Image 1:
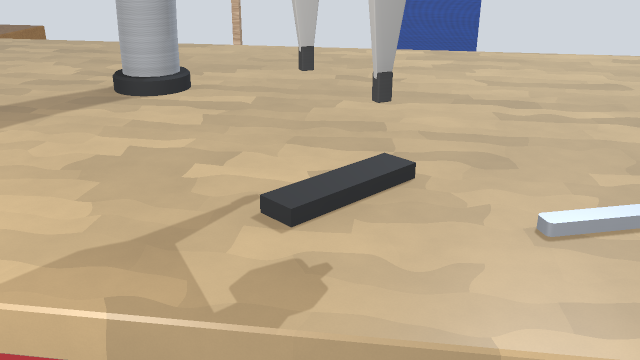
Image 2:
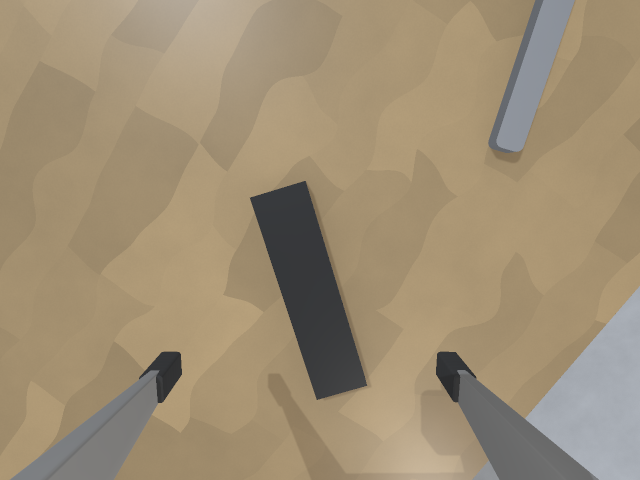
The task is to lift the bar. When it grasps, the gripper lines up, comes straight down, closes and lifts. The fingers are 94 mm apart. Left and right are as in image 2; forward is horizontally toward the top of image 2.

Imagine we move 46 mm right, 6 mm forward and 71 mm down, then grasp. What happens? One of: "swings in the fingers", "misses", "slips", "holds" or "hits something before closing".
hits something before closing
